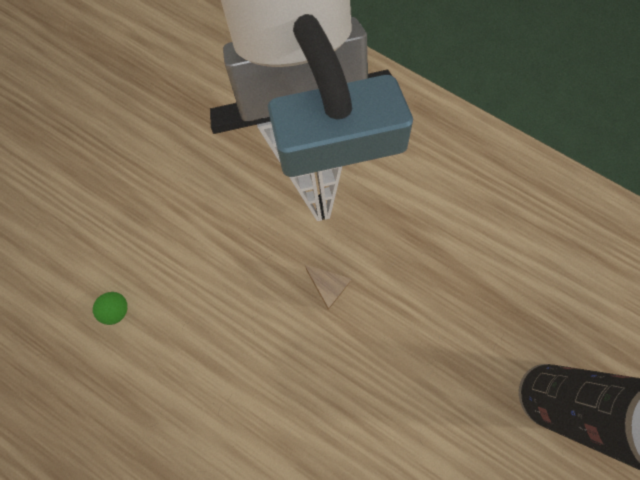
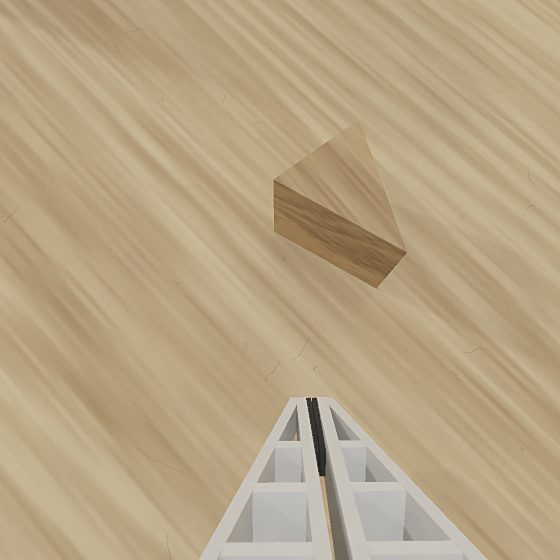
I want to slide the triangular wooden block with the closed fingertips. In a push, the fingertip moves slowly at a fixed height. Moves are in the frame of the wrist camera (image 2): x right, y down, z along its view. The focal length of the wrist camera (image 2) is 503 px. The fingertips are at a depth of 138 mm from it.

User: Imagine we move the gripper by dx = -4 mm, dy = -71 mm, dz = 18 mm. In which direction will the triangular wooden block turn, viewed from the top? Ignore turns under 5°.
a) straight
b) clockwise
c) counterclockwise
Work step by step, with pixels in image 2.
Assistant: The push goes from [311, 408] to [296, 164].
In image 2, it goes mostly up.
The center of mass is at [336, 211]. Projected to the push's height, it's at [338, 204].
The push's line passes left of the center of mass.
Pushing up, left of the center of mass, turns it clockwise.
Answer: b

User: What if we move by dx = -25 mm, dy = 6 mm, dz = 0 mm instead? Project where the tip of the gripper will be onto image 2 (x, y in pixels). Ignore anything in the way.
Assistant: [220, 429]

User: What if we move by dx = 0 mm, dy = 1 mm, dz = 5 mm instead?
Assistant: [310, 408]

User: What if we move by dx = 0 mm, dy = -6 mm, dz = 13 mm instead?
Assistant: [308, 377]

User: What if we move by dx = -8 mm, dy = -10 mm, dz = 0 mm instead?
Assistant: [283, 371]

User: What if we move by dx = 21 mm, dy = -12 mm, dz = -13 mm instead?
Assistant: [397, 374]

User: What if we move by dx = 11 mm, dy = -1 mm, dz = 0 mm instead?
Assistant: [349, 406]
